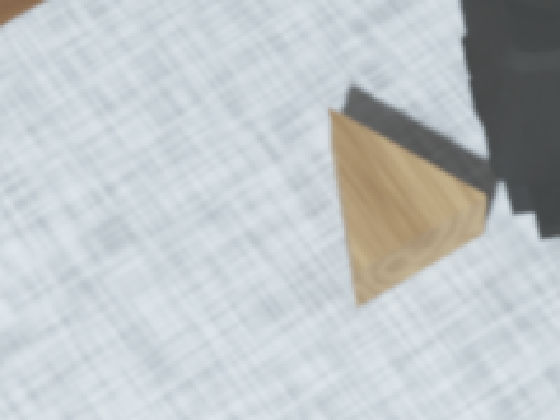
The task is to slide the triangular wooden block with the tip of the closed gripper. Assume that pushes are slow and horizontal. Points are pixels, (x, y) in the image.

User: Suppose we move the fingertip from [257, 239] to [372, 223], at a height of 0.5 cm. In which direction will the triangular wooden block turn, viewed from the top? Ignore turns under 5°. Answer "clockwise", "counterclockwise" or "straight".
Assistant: straight
